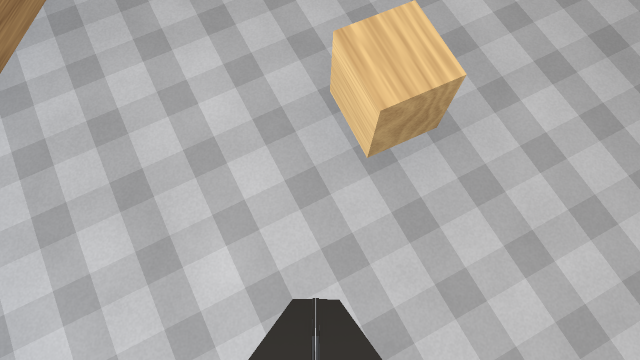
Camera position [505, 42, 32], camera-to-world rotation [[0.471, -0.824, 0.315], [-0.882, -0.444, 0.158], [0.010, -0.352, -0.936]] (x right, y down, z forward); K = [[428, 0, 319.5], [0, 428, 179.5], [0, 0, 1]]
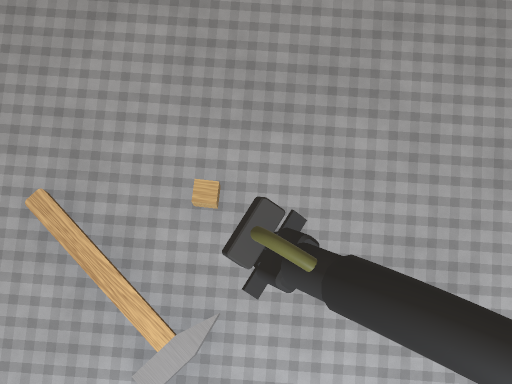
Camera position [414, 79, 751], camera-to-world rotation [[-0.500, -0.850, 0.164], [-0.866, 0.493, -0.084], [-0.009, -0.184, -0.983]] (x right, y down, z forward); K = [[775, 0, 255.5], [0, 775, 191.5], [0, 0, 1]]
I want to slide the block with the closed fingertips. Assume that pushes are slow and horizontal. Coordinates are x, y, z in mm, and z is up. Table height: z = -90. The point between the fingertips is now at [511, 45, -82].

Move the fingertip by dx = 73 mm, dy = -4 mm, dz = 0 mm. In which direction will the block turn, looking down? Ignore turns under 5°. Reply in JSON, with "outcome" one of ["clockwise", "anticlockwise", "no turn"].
{"outcome": "anticlockwise"}
